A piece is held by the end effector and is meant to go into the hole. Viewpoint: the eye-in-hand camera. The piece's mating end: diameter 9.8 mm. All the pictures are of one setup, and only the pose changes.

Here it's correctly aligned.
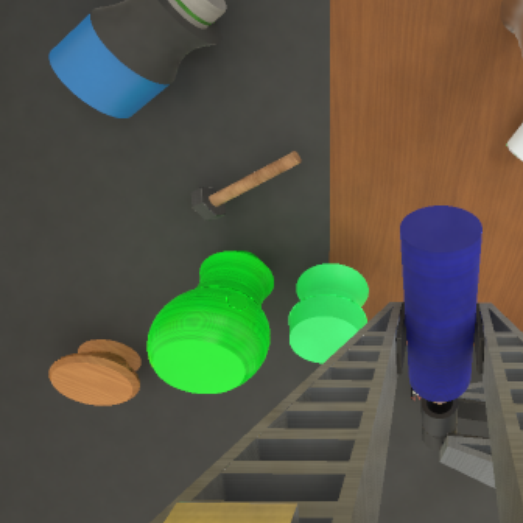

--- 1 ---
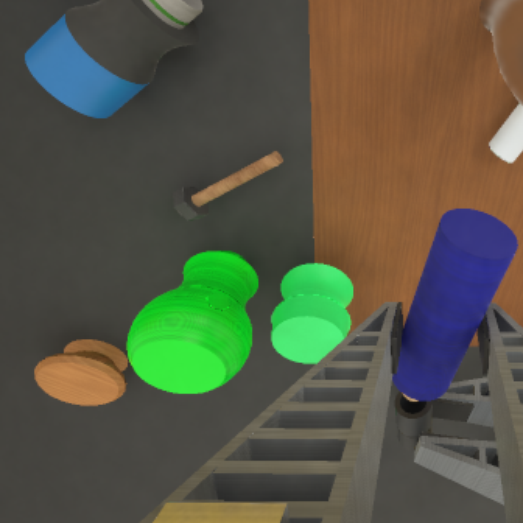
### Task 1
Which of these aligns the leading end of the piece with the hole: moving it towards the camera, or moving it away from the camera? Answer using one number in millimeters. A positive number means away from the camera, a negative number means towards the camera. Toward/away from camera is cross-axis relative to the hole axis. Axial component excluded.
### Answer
0
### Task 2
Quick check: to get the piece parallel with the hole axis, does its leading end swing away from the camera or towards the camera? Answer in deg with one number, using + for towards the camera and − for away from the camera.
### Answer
2
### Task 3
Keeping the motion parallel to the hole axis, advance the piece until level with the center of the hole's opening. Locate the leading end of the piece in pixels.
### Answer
(413, 401)

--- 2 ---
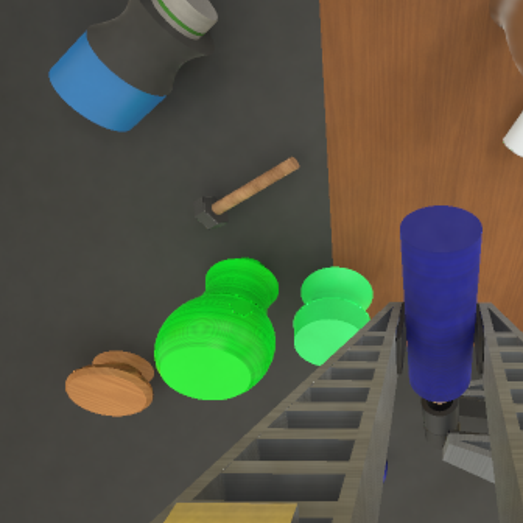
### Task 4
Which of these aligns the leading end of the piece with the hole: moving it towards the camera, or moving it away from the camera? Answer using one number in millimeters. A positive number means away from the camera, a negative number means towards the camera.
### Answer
0
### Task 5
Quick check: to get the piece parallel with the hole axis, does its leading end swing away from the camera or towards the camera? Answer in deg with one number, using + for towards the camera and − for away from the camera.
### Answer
1
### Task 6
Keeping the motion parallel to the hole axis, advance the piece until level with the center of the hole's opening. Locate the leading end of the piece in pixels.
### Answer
(440, 399)

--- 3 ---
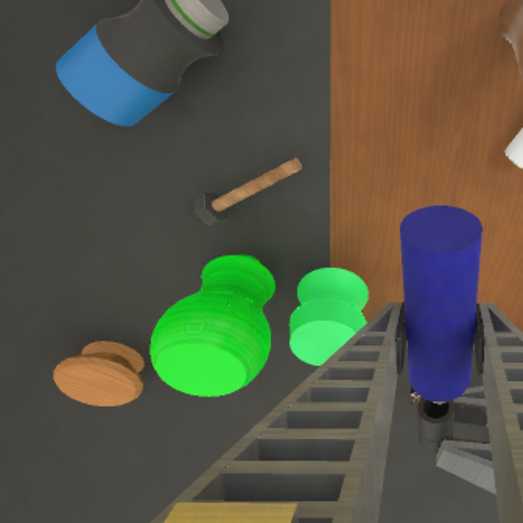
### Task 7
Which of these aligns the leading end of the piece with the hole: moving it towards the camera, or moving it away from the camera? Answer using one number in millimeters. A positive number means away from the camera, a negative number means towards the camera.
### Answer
1
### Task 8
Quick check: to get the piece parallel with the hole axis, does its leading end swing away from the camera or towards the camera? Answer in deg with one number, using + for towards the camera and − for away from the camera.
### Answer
0
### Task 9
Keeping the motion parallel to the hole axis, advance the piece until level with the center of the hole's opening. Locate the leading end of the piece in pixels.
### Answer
(439, 408)

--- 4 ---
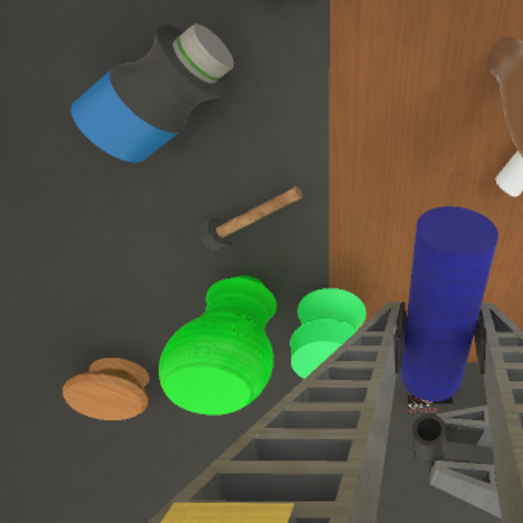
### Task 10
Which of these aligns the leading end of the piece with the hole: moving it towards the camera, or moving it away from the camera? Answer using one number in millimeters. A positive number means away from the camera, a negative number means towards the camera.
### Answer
2
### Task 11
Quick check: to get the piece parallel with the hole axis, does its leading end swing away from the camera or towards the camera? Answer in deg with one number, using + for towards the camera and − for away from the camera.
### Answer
1
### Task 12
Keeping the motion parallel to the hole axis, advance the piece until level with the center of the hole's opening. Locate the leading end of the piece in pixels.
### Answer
(429, 433)

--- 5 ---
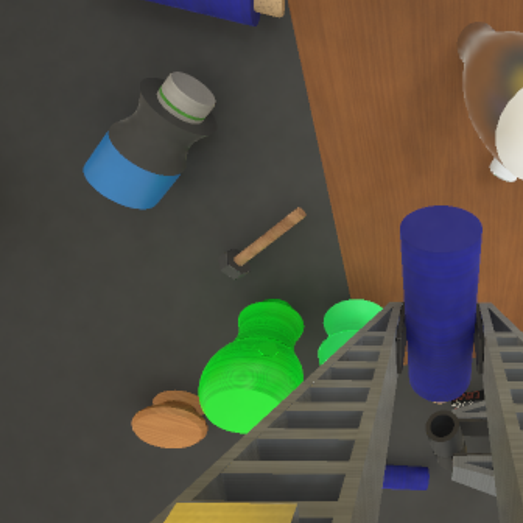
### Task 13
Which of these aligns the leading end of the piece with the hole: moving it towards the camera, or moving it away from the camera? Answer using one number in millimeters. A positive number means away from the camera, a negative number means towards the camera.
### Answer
4
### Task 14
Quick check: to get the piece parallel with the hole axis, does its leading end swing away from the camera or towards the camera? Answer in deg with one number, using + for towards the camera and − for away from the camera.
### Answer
3
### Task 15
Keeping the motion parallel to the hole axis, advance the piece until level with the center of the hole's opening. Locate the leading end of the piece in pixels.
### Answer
(451, 431)

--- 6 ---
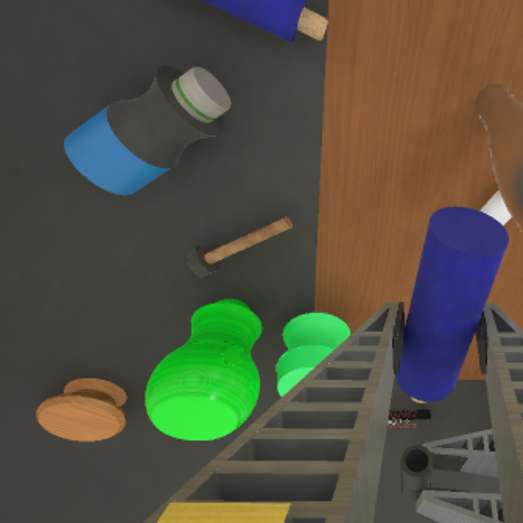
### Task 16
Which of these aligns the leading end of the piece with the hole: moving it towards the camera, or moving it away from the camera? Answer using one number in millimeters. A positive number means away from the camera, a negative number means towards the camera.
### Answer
0
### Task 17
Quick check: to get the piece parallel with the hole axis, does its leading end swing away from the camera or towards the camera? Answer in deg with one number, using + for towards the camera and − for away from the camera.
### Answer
0
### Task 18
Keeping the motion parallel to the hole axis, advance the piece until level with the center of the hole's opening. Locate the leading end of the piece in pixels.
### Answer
(417, 460)

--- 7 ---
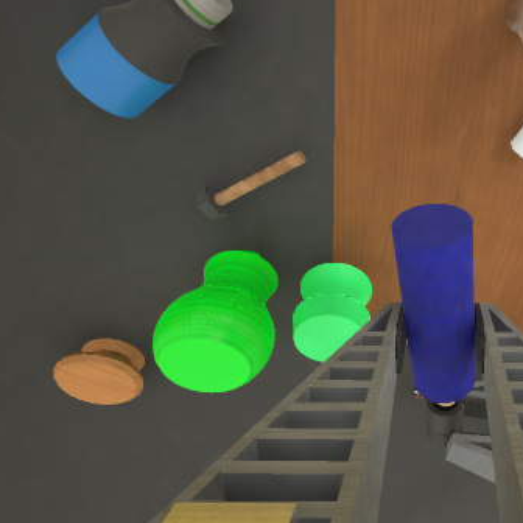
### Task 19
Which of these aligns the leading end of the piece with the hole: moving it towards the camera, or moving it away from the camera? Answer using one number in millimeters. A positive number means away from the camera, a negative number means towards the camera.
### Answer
2
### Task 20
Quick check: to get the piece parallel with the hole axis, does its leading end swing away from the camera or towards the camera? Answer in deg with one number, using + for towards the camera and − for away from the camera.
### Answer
-2
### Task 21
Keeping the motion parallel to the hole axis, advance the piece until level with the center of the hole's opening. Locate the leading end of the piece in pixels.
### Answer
(445, 405)
